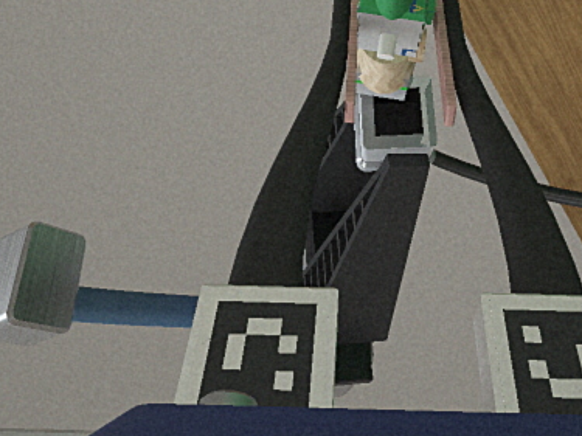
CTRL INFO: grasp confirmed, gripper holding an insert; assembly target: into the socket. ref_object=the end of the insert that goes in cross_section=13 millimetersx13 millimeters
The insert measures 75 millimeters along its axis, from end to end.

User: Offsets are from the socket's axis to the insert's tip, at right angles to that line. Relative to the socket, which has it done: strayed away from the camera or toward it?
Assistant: away

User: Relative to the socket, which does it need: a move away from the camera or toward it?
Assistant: toward

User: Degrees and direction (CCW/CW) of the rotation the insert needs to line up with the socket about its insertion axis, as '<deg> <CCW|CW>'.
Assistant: 12 CCW

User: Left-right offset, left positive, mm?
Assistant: 6 mm

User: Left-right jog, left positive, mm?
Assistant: -6 mm
